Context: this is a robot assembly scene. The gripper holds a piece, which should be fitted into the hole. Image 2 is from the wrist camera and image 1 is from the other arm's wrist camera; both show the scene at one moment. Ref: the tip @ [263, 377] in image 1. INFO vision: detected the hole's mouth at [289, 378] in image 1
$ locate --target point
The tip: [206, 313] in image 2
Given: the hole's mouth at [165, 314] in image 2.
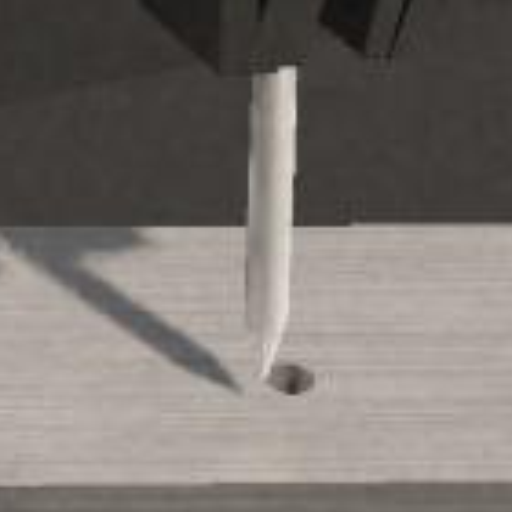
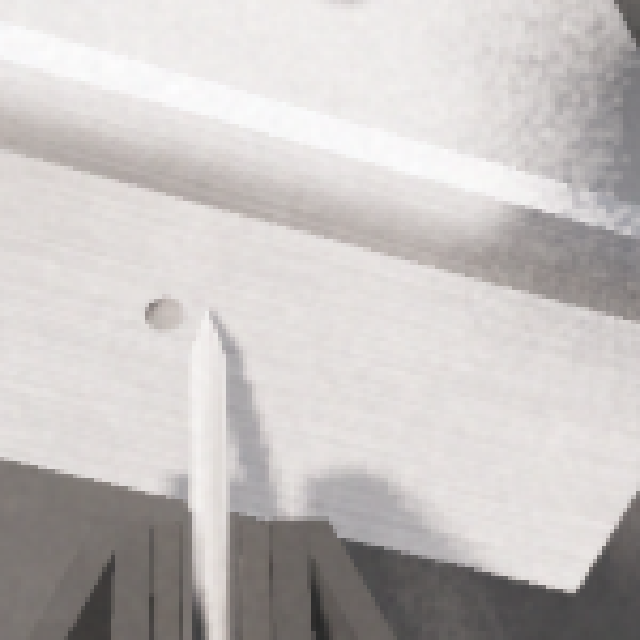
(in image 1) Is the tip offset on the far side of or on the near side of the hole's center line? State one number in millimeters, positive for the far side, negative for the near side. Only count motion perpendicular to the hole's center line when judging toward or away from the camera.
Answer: -2.4
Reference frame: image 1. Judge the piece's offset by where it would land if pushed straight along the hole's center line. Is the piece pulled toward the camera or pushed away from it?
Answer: pulled
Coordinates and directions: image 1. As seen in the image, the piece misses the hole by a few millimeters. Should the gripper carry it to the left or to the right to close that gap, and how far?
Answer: To the right, 1.4 mm
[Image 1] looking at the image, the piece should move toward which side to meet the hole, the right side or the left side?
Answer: the right side
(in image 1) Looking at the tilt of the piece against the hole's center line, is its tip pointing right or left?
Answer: right
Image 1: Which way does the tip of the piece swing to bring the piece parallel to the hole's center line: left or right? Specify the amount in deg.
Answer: 6° left
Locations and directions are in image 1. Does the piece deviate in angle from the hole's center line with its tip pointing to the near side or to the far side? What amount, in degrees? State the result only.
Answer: 18° to the near side
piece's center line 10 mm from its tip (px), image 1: [270, 197]
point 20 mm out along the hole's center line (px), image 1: [336, 67]
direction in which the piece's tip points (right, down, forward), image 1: [0.00, 0.97, 0.26]
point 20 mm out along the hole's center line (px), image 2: [203, 517]
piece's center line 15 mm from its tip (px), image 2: [209, 514]
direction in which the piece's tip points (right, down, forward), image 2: [-0.01, -0.75, 0.66]
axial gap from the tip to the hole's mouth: 1.6 mm
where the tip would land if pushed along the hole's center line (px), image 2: [203, 298]
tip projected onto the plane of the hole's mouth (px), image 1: [260, 400]
